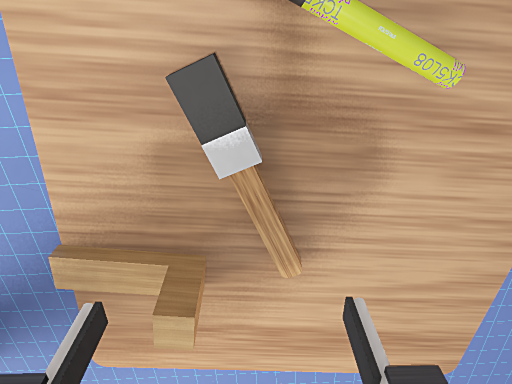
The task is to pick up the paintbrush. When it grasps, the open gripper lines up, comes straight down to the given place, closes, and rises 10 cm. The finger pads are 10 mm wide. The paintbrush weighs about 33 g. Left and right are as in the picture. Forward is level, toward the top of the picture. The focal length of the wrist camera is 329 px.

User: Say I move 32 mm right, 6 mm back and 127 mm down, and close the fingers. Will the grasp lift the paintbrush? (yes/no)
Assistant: no
